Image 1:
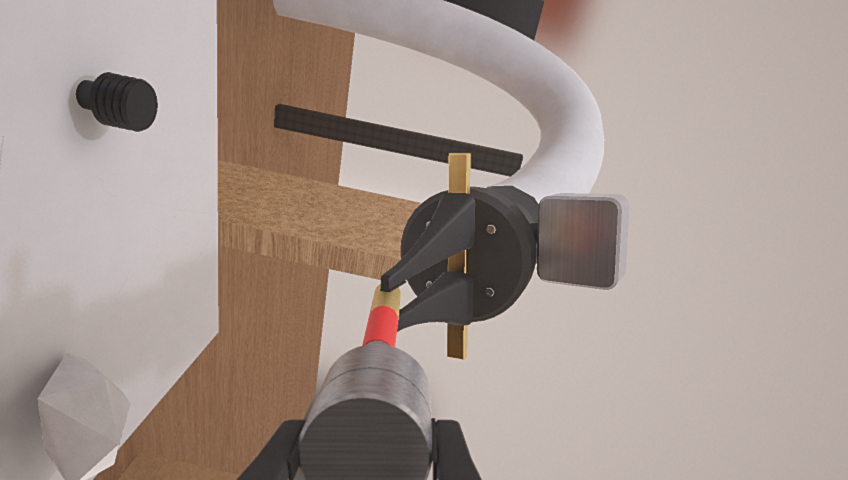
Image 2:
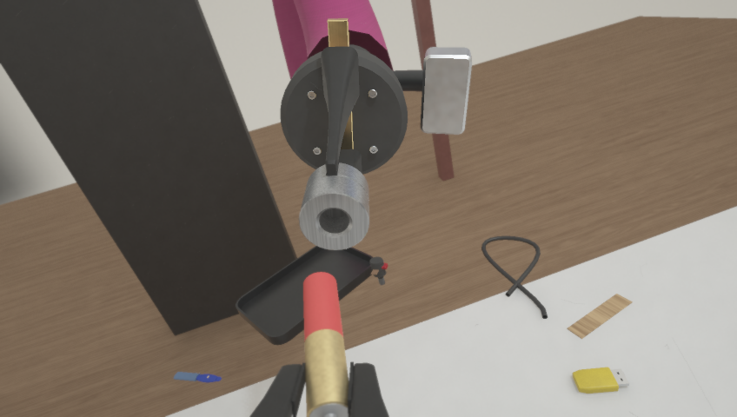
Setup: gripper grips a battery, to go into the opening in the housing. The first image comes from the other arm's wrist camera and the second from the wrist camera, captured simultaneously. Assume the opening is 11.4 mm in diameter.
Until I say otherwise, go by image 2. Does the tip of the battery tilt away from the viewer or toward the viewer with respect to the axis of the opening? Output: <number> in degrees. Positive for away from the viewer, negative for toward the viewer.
1
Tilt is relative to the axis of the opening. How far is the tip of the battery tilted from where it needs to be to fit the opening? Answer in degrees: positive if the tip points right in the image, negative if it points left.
-8°
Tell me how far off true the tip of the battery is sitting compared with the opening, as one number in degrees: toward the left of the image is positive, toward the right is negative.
8°
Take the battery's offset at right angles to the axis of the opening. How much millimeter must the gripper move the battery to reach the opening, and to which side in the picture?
2 mm to the right
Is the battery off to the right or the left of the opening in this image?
The left
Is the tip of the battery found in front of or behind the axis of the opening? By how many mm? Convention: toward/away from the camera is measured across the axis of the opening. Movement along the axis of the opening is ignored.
Behind, 3 mm
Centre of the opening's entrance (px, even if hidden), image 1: (376, 394)
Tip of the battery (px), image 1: (377, 354)
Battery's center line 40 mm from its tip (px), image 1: (386, 298)
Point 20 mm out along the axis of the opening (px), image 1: (383, 359)
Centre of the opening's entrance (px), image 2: (334, 223)
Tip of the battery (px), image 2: (319, 283)
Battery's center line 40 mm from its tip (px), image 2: (328, 400)
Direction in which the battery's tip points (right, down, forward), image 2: [-0.15, -0.53, 0.83]
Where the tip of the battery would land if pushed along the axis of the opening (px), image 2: (327, 229)
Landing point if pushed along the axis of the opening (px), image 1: (365, 404)
